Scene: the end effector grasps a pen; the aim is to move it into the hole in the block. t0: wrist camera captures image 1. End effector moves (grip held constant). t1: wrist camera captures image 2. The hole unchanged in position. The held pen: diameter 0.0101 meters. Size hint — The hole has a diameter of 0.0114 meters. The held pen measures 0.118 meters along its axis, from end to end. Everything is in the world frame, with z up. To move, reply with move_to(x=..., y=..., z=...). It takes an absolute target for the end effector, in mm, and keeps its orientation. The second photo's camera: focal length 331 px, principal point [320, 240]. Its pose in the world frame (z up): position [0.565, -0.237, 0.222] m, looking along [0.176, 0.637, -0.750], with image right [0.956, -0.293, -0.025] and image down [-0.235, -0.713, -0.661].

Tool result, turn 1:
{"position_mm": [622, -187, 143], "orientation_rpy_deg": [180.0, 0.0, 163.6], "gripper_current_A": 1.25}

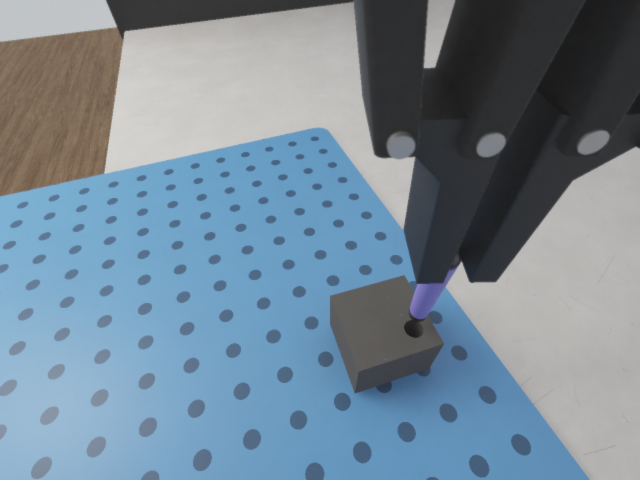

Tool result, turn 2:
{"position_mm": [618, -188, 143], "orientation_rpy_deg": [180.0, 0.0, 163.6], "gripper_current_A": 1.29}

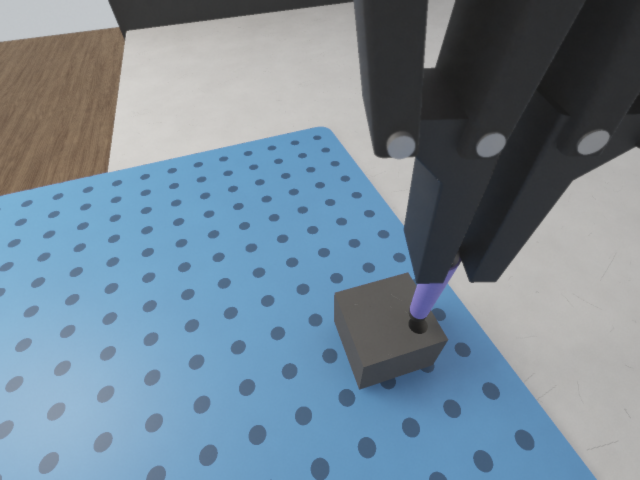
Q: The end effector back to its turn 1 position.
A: move_to(x=622, y=-187, z=143)
